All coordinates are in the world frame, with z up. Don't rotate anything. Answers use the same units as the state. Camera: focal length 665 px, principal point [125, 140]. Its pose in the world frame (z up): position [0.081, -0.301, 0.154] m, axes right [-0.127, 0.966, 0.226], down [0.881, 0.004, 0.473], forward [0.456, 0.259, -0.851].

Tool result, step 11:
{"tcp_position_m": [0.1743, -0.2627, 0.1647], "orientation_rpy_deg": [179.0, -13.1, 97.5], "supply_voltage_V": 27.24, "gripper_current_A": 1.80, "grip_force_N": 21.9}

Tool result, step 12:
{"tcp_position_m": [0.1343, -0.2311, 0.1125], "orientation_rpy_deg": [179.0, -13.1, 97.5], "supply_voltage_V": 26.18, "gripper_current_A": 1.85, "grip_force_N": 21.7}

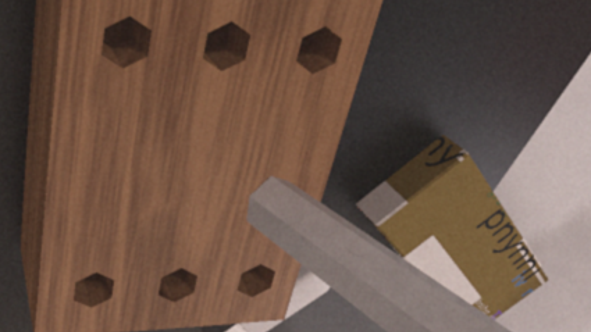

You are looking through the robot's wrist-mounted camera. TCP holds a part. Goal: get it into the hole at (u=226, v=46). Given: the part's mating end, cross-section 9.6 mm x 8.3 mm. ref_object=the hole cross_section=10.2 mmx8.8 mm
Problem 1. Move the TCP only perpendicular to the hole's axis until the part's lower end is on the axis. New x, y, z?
[0.1194, -0.2294, 0.1125]

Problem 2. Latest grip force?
21.7 N

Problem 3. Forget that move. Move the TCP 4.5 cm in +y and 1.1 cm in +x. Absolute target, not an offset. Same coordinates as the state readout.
[0.1453, -0.1861, 0.1125]
